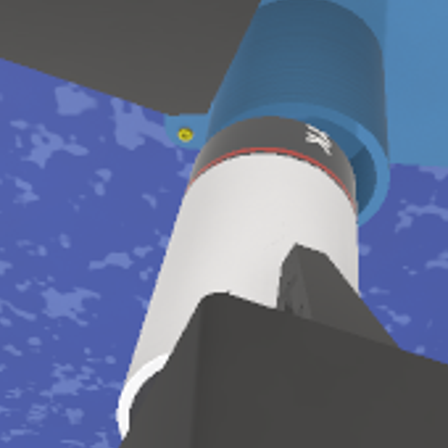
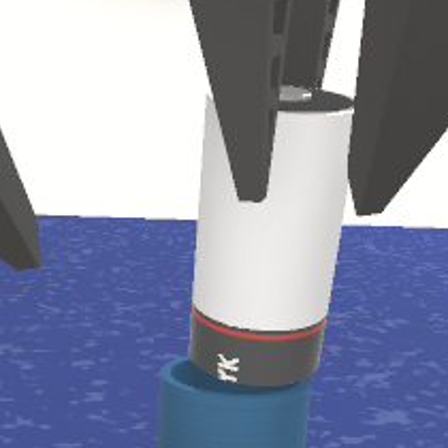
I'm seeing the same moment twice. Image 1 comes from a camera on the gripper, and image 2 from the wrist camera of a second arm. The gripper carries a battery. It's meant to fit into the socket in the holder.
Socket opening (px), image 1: [294, 179]
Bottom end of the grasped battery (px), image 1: [272, 189]
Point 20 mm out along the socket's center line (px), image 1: [288, 251]
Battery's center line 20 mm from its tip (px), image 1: [264, 249]
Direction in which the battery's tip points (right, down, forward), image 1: [0.09, -0.56, 0.82]
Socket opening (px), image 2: [235, 374]
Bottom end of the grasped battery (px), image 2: [253, 356]
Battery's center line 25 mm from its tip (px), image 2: [264, 260]
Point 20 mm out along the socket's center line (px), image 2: [240, 296]
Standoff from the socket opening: 5 mm
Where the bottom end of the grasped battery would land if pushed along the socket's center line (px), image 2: [252, 376]
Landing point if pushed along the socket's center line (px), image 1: [274, 171]

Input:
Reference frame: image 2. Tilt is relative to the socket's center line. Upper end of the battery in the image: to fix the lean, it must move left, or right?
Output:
left

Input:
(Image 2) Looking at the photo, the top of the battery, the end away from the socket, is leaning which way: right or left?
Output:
right

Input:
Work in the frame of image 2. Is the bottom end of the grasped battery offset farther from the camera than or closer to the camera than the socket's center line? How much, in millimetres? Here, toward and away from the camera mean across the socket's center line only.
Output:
1 mm closer

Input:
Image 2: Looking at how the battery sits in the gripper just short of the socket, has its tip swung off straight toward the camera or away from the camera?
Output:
Its tip has swung 10° away from the camera.

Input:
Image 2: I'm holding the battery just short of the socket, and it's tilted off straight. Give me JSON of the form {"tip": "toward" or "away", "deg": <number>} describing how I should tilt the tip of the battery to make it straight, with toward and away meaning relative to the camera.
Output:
{"tip": "toward", "deg": 10}

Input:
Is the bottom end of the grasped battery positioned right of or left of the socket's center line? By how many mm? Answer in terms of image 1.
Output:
4 mm left

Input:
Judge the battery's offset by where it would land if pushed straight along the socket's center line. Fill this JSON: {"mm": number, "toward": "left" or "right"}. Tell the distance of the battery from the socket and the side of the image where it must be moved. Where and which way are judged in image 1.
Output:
{"mm": 4, "toward": "right"}
